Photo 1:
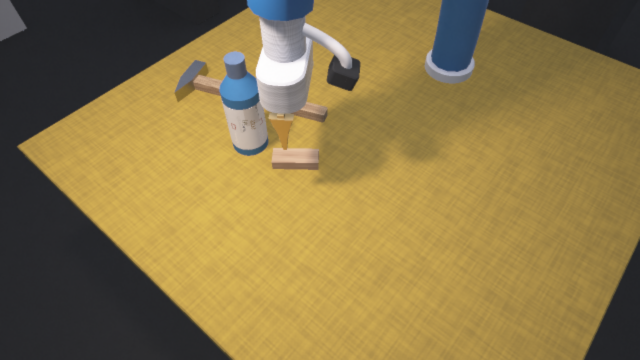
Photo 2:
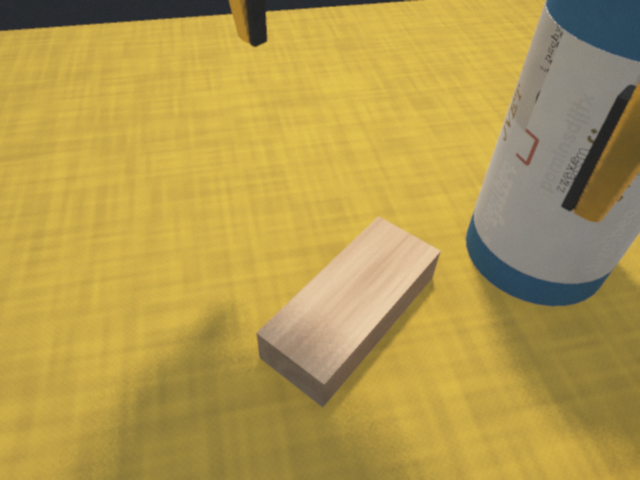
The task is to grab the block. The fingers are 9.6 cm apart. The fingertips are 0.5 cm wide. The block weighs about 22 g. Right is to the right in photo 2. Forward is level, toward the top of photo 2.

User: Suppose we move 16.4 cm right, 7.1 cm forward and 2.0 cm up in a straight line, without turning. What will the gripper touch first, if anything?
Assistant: The bottle
